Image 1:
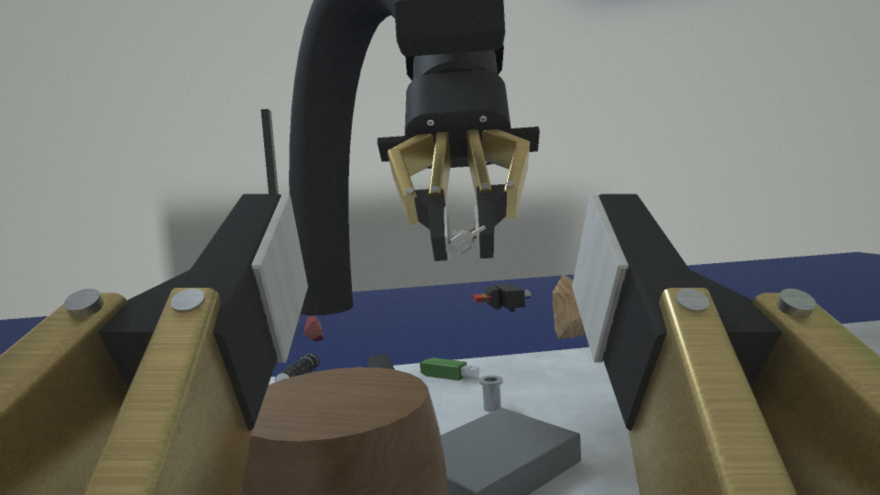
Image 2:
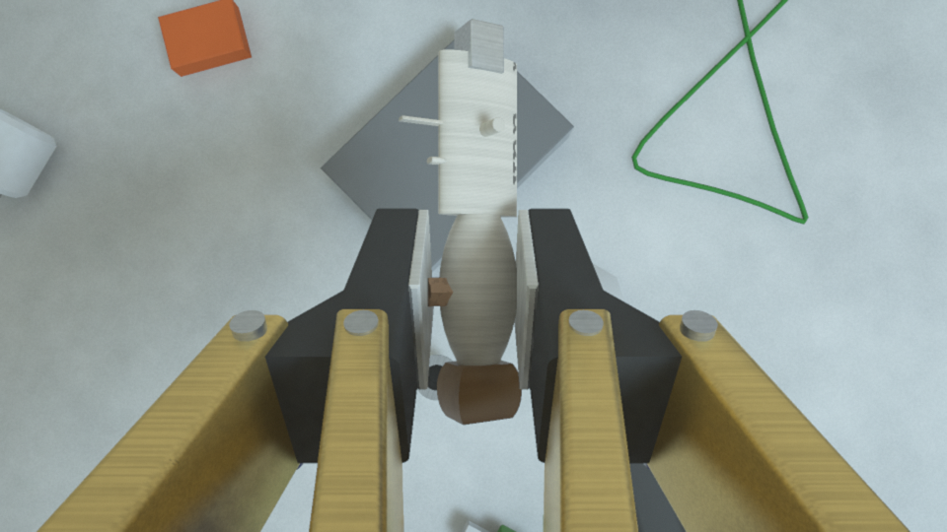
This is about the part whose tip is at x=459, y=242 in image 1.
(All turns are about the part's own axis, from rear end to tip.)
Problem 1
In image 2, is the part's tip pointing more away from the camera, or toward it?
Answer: Away
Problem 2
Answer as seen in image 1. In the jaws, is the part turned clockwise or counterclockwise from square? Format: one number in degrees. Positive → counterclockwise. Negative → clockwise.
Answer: 28
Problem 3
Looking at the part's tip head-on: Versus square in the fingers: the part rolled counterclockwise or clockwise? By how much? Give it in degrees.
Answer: 28 deg counterclockwise
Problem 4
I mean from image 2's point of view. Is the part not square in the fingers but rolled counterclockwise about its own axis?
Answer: No
